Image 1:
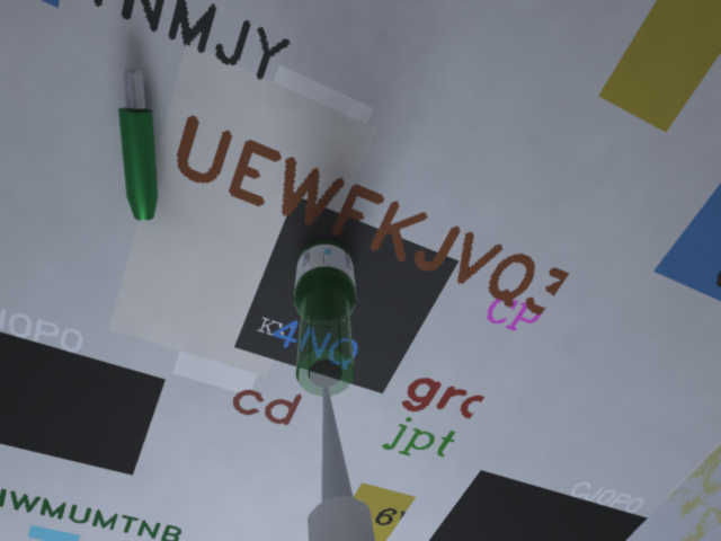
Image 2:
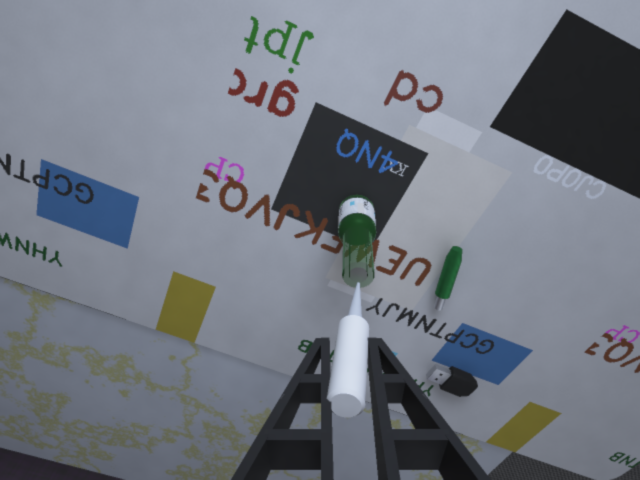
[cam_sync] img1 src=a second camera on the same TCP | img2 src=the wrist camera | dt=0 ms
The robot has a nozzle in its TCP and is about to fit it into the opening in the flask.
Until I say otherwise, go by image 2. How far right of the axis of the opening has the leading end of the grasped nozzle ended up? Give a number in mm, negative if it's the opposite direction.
-0.1
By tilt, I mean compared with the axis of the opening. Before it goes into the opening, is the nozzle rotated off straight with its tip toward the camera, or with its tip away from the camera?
It's rotated with its tip away from the camera.
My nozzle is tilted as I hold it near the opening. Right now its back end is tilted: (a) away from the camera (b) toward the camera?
b
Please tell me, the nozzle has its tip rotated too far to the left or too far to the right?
Too far to the right.
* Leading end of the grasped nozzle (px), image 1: [325, 388]
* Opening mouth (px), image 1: [325, 373]
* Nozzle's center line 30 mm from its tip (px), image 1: [338, 512]
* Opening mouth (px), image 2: [358, 275]
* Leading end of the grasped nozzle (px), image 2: [358, 283]
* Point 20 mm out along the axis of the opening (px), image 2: [359, 305]
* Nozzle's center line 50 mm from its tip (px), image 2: [349, 364]
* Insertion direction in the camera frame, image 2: [0.06, -0.52, 0.85]
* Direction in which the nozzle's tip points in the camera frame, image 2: [0.13, -0.42, 0.90]
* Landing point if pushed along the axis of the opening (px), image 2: [358, 275]
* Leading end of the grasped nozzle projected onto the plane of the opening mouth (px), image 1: [325, 372]
